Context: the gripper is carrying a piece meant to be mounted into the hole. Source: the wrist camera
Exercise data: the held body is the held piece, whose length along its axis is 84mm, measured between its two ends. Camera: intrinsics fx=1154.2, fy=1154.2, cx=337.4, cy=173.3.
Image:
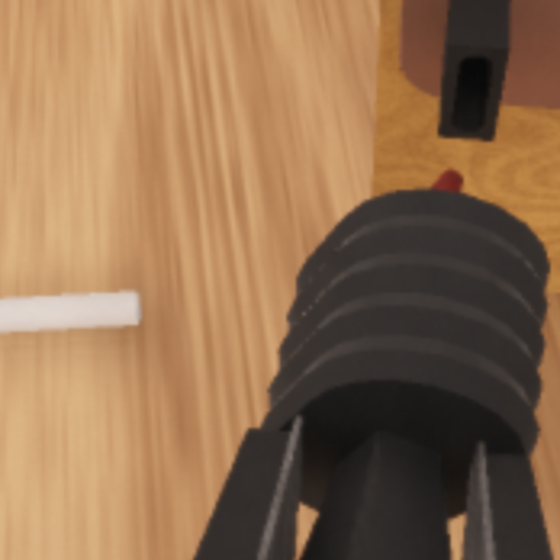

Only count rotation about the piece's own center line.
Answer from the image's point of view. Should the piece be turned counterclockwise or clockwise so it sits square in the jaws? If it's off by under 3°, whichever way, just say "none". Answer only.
counterclockwise
